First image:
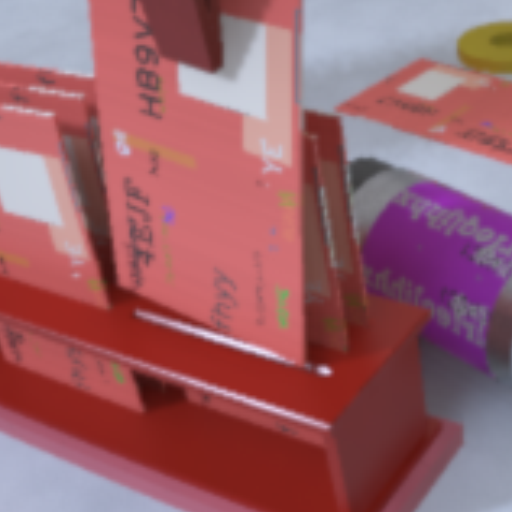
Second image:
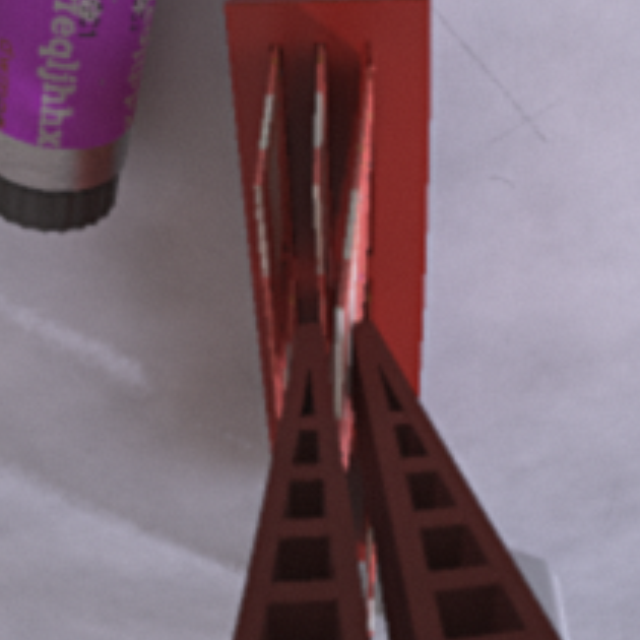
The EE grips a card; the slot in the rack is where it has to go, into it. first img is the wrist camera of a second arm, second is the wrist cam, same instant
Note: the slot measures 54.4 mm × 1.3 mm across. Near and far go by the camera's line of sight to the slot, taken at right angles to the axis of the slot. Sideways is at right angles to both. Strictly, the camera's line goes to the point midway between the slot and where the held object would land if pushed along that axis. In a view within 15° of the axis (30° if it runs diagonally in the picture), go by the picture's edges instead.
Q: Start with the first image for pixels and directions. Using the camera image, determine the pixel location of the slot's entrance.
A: (224, 342)
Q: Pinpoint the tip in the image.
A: (206, 323)
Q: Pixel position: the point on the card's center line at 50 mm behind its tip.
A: (191, 120)
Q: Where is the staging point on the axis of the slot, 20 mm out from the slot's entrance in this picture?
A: (205, 268)
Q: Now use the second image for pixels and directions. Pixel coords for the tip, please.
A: (367, 181)
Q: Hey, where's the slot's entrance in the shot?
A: (366, 156)
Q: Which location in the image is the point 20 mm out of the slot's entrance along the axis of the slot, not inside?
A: (370, 209)
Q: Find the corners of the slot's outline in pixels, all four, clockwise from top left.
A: (361, 48), (367, 47), (370, 251), (365, 251)
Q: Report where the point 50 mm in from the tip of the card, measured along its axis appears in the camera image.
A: (353, 316)
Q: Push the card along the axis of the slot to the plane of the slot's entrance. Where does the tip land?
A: (366, 172)
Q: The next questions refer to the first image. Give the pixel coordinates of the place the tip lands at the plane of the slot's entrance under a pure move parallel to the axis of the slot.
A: (210, 337)
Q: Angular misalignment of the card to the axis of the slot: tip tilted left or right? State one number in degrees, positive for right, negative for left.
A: -7
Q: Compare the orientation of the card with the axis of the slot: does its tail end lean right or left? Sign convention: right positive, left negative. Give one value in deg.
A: 7
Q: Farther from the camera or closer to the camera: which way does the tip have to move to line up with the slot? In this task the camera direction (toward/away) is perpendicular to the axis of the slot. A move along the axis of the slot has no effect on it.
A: closer
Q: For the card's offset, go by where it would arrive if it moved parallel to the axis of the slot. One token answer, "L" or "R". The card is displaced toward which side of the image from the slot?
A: L
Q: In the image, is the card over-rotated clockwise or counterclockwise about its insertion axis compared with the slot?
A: clockwise
